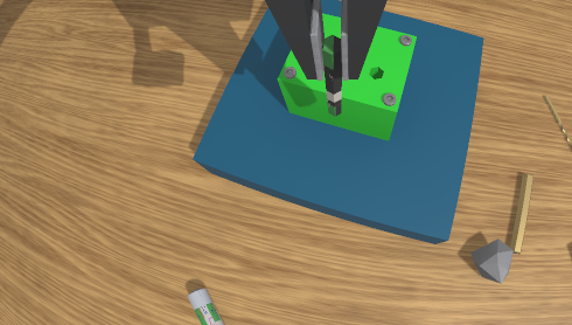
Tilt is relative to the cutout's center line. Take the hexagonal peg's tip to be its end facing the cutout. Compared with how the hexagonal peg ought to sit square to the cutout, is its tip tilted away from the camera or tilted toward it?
Away from the camera

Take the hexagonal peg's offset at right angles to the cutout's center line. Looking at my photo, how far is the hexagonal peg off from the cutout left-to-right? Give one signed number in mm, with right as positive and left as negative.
-20.3 mm

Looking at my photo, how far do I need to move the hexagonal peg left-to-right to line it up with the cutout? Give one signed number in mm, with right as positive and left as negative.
+20.3 mm

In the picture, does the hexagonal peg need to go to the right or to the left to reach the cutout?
It needs to go to the right.

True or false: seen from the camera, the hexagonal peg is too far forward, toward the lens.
True

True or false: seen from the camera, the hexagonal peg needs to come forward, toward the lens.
False

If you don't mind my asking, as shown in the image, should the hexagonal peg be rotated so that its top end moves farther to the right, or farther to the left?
Its top end should move 2° farther to the left.

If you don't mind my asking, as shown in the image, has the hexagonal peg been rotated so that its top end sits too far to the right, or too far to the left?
Its top end sits 2° too far to the right.

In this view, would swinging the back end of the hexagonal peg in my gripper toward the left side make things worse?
No

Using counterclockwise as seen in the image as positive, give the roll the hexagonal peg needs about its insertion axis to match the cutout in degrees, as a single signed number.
-17

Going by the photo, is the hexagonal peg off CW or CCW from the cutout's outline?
It's off 17° CCW.
